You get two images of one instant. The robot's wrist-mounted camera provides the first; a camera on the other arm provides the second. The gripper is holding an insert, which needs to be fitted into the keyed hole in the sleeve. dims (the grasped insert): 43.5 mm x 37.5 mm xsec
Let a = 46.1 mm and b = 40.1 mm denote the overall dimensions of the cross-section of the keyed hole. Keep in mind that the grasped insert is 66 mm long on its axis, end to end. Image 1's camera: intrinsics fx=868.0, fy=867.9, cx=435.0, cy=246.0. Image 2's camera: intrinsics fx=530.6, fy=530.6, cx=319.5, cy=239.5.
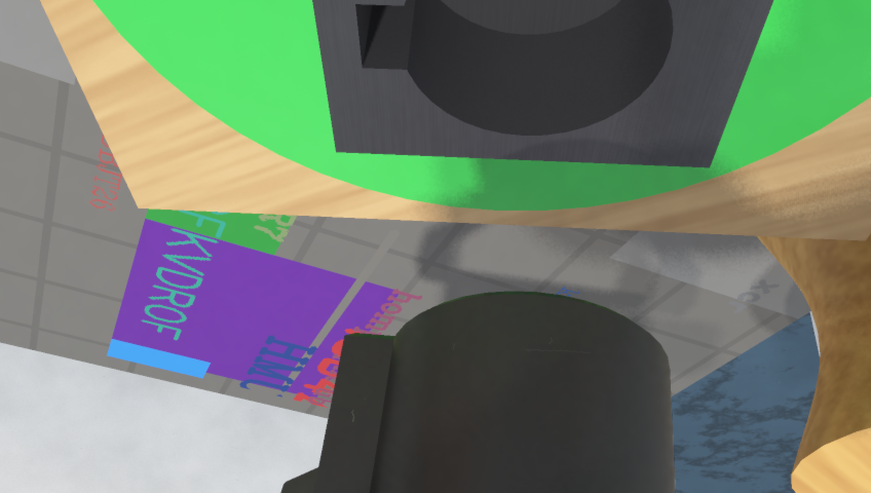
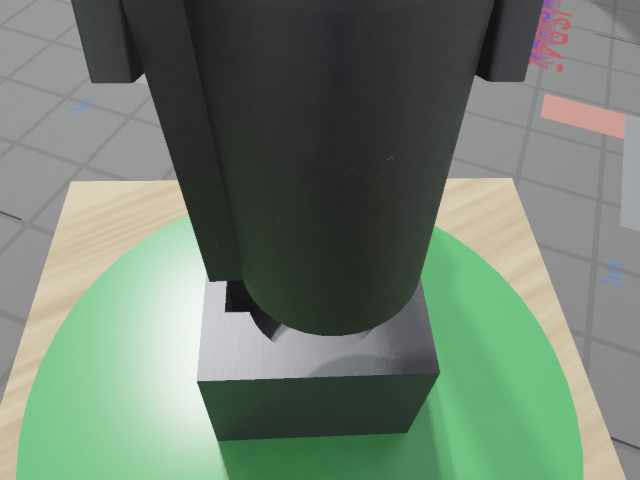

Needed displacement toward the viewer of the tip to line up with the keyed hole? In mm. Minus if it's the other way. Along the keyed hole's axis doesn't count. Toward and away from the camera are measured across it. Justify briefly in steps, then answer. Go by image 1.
Image 1: tip at (527, 360), keyed hole at (533, 43)
Image 2: tip at (331, 257), keyed hole at (315, 292)
Let g be the gap along the axis, d the offset away from image 1's camera, and s the offset to the right in image 1
s ≈ -0.8 mm
In image 1 it looks 42.2 mm out along the axis: 0.66 g + 0.75 d = 42.2
In image 2 it looks 7.4 mm out along the axis: 0.53 g - 0.83 d + 0.16 s = 7.4
Solving: g = 43.0 mm, d = 18.4 mm
Answer: 18.4
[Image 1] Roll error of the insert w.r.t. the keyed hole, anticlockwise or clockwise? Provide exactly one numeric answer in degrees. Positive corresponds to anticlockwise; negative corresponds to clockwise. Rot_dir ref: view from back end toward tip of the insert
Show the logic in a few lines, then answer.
Across its tip, its midline runs from (379, 347) to (680, 373)
Matched to the keyed hole, that would run from (379, 345) to (679, 374)
So it's rolled about 1° anticlockwise
Answer: 1
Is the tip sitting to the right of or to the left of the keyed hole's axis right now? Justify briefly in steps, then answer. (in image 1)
Tip at (527, 360), keyed hole at (533, 43)
Gap along the axis ≈ 43.0 mm
Pushed straight in, it lands at (528, 128)
Its miss has a component of 5.2 px to the left
Scale that way ≈ 6.42 px/mm
Offset = 5.2 / 6.42 = 0.8 mm
Answer: Left
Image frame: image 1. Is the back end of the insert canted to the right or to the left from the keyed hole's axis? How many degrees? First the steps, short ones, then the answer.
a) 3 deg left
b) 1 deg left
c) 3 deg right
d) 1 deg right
Tip at (527, 360)
10 mm back along its center line: (523, 428)
If it were straight, that would be at (527, 428)
The difference has a component of 3.8 px to the left
At about 7.71 px/mm, that's 3.8 / 7.71 = 0.5 mm
Its back end leans asin(0.5 / 10) = 3° that way, so its tip points to the right
Answer: a
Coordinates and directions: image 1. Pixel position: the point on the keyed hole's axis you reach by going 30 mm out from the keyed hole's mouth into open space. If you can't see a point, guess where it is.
(534, 202)
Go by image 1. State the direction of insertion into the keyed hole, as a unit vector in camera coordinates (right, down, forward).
[0.06, -0.82, 0.57]
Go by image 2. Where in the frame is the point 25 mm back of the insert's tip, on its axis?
(332, 173)
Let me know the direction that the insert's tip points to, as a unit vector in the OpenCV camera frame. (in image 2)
[0.00, 0.61, 0.80]
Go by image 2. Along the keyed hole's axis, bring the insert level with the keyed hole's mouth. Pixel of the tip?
(321, 349)
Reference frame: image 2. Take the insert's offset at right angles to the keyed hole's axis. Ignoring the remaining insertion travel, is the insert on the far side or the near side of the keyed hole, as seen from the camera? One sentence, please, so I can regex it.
It is on the near side.
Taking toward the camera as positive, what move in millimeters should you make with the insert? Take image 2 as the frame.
-18.1 mm
